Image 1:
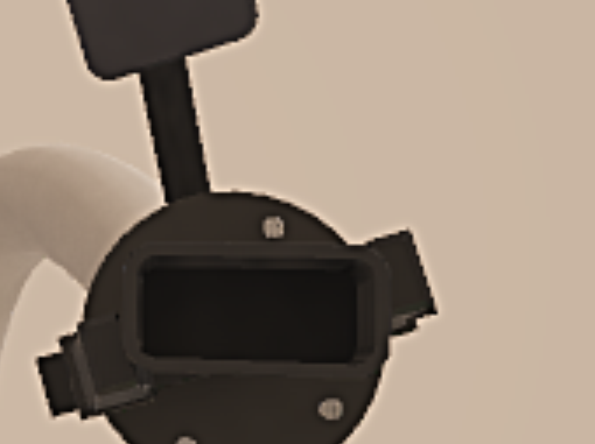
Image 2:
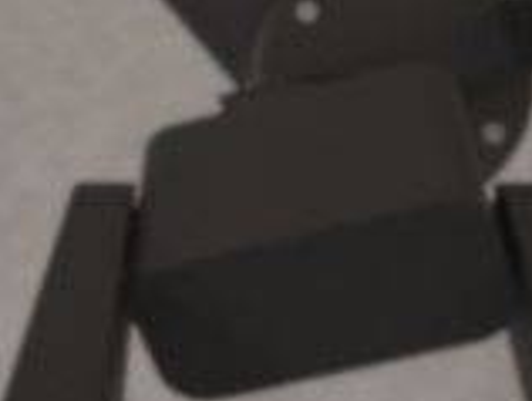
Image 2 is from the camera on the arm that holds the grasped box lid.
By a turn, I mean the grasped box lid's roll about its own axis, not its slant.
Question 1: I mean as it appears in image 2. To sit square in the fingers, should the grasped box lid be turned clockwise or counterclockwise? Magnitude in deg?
Clockwise, 17.6°
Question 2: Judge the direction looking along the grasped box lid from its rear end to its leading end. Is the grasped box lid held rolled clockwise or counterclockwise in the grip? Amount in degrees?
Counterclockwise, 17.6°
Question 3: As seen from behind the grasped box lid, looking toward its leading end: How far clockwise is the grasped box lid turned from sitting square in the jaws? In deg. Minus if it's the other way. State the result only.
-17.6
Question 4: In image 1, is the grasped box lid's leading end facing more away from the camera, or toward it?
Toward
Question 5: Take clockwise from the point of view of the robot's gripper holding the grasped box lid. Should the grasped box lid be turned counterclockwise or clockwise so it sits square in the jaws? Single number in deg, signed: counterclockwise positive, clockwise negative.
-17.6
